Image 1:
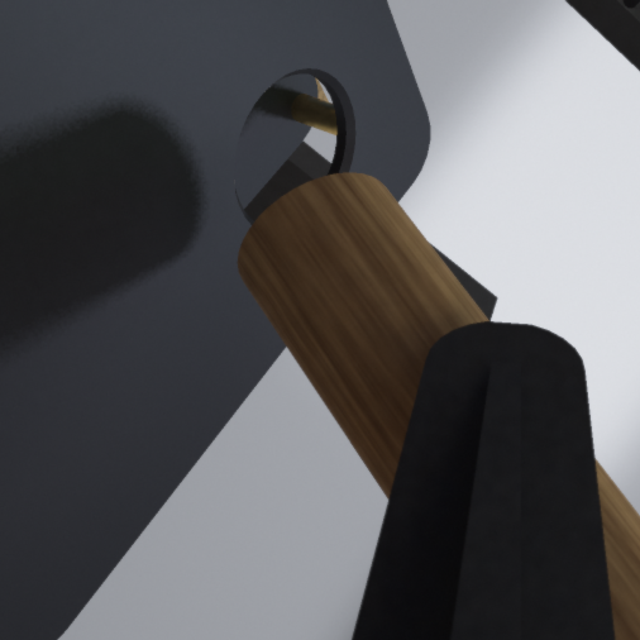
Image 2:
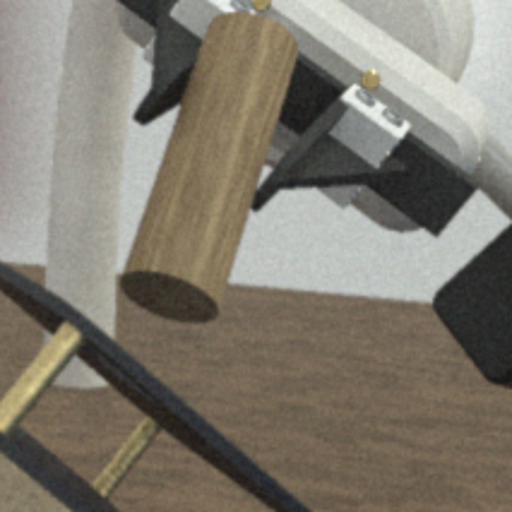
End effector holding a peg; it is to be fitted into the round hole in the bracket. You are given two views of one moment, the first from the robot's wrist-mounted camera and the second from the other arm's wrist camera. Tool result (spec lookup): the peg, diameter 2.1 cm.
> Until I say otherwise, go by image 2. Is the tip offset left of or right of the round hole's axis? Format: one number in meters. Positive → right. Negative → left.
-0.0003
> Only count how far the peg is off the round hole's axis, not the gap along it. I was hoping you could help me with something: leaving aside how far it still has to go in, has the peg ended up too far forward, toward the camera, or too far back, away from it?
back
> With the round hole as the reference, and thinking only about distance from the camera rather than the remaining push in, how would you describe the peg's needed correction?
Closer to the camera
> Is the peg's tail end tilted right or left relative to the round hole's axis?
Left
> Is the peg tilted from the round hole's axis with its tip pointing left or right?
Right
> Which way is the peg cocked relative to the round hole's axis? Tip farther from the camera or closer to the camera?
Closer
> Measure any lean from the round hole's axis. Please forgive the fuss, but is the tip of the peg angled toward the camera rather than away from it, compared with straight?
Yes
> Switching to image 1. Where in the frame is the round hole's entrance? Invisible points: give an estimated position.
(298, 154)
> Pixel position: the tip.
(317, 236)
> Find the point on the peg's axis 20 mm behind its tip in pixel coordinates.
(401, 353)
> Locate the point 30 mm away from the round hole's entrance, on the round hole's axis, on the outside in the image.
(476, 221)
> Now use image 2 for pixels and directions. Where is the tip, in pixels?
(168, 297)
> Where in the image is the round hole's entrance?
(122, 358)
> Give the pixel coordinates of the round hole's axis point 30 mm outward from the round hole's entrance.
(217, 238)
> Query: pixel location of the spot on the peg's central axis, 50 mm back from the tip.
(232, 101)
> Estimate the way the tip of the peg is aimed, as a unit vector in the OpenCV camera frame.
[-0.36, 0.79, -0.50]
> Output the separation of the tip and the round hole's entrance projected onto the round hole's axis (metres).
0.0163 m
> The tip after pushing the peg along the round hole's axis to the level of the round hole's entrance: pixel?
(119, 360)
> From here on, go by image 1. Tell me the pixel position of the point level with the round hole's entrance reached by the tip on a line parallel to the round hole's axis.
(220, 196)
